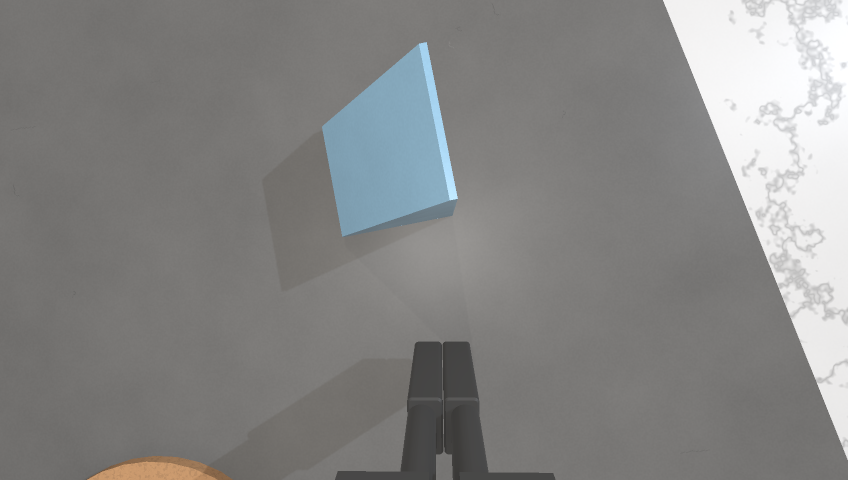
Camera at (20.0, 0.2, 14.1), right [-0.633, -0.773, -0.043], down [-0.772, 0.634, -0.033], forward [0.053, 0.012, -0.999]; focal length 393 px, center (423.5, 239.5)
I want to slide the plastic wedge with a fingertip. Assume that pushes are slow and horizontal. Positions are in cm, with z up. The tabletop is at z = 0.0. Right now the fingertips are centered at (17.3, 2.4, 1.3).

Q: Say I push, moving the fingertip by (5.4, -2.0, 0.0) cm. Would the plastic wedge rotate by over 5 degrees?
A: Yes.

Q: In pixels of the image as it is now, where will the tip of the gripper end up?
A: (385, 197)

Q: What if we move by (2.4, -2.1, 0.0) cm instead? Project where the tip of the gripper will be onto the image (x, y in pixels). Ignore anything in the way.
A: (446, 264)

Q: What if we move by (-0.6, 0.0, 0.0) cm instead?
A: (455, 379)
